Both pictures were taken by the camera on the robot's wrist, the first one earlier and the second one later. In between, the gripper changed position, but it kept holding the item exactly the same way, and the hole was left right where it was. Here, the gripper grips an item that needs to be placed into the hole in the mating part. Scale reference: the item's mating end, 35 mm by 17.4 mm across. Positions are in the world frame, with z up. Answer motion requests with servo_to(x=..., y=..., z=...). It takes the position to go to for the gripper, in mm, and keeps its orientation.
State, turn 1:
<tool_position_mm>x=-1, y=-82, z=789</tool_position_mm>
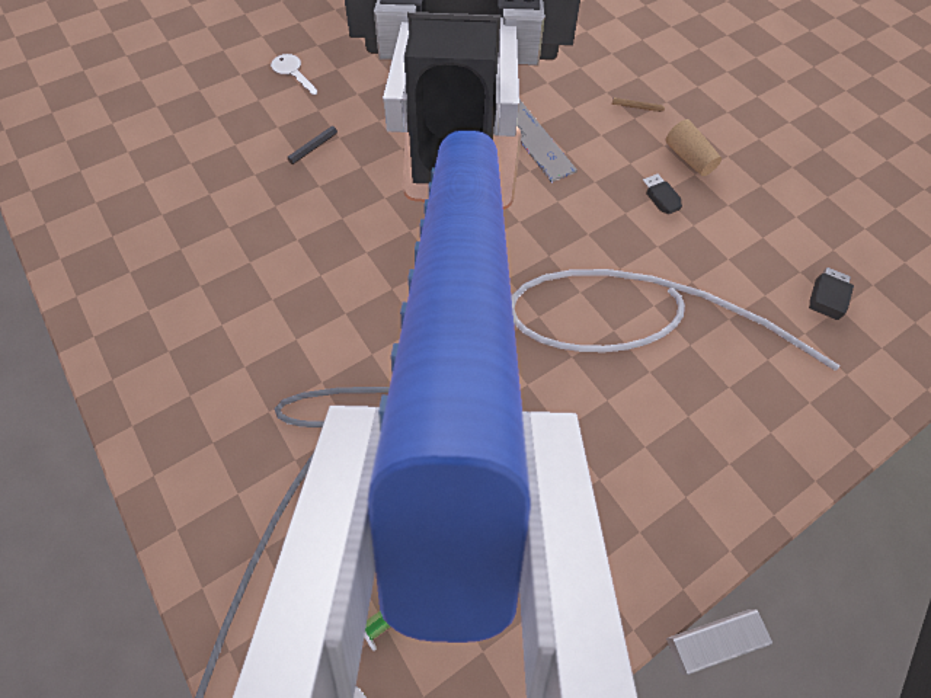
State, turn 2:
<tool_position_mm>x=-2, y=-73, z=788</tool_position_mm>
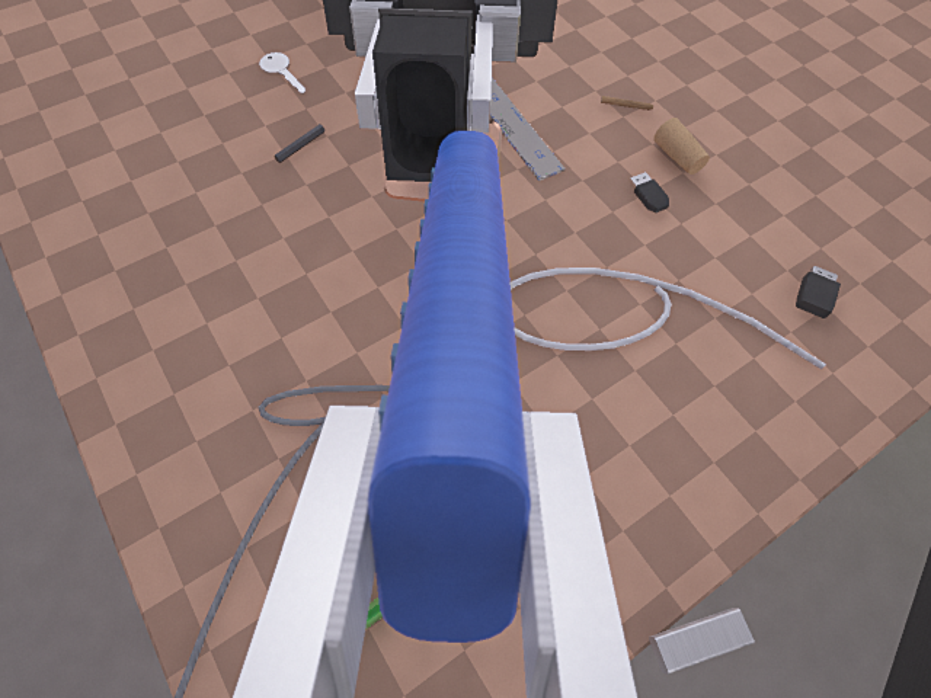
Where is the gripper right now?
x=-2, y=-73, z=788
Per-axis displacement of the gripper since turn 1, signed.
x=-1, y=9, z=-1
